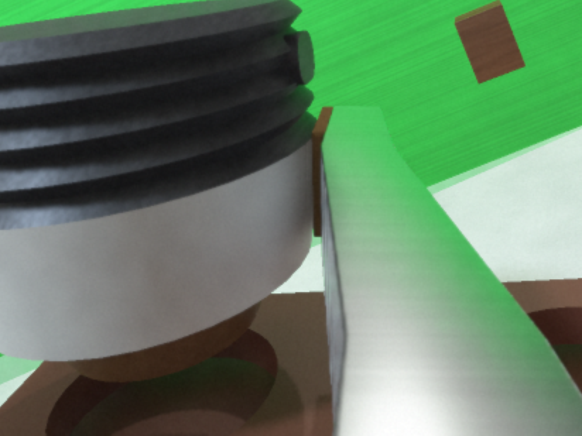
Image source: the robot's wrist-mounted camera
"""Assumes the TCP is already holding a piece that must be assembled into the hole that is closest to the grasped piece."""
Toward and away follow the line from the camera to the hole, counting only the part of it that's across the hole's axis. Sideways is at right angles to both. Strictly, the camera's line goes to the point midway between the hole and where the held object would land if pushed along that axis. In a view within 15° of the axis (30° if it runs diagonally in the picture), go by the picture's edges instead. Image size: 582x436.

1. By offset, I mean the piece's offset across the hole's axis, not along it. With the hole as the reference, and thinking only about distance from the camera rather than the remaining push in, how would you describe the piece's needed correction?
Closer to the camera

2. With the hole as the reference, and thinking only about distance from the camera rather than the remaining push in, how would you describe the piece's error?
Further from the camera than the target

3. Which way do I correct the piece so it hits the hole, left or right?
left
